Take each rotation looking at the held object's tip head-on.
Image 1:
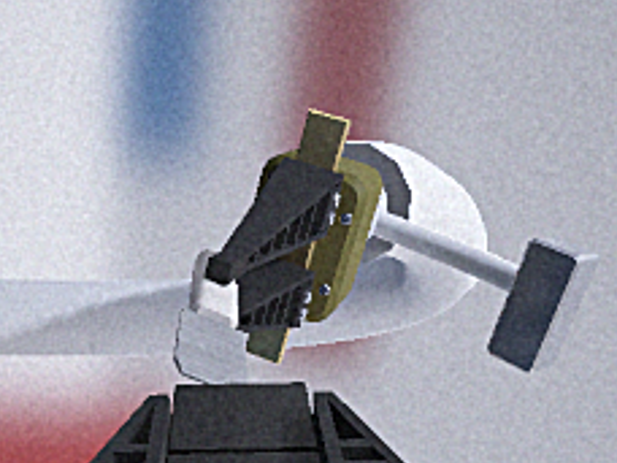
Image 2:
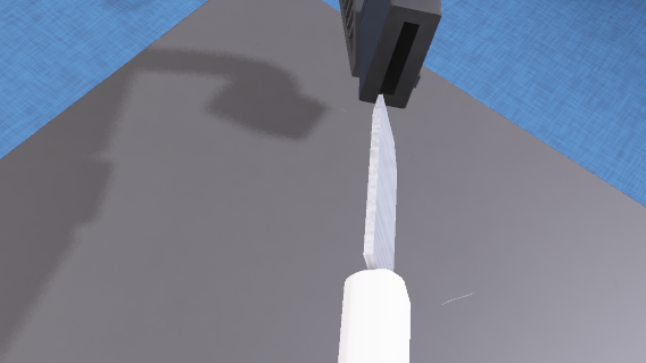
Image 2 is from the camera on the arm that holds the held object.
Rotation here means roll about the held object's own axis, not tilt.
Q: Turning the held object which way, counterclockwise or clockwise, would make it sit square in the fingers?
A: counterclockwise
